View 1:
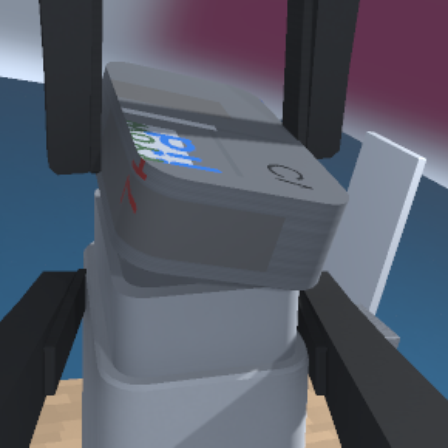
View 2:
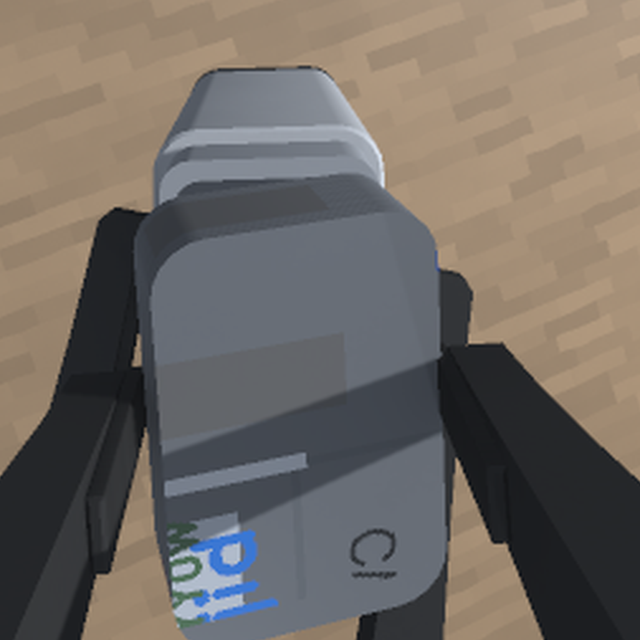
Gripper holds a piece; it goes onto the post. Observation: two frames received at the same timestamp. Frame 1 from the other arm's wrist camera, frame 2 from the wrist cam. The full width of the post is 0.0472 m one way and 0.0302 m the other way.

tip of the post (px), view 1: (183, 226)
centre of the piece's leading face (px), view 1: (187, 194)
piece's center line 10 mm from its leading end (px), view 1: (203, 145)
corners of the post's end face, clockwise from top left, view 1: (93, 185), (226, 179), (308, 283), (116, 300)
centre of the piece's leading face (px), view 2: (274, 370)
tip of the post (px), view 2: (273, 328)
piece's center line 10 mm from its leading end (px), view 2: (295, 410)
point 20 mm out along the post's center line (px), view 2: (275, 386)
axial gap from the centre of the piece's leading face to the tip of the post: 7.4 mm
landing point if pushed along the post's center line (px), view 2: (273, 350)
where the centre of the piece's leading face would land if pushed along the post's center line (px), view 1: (186, 233)

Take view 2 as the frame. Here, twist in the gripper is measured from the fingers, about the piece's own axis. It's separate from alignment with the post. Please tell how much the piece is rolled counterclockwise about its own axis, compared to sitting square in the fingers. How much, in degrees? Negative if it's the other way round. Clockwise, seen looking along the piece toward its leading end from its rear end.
-1

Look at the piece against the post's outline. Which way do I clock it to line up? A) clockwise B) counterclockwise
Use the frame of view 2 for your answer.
A

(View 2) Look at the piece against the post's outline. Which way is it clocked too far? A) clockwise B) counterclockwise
B

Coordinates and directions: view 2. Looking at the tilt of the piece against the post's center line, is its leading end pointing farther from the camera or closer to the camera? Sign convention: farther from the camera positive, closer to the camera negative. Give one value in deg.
-8

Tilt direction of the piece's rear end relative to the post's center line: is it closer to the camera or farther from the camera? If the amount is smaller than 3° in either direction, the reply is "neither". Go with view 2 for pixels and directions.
farther

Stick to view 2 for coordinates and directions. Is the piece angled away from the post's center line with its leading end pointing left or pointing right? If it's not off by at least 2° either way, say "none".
left

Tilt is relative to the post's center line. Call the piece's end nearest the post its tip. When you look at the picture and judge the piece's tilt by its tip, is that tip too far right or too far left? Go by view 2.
The tip is too far left.

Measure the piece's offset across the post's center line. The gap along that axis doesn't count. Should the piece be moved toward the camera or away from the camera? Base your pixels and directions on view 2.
toward the camera

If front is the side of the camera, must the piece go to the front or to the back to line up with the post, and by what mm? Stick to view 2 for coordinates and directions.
To the front, 3.0 mm.

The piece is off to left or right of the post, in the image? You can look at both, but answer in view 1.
Right
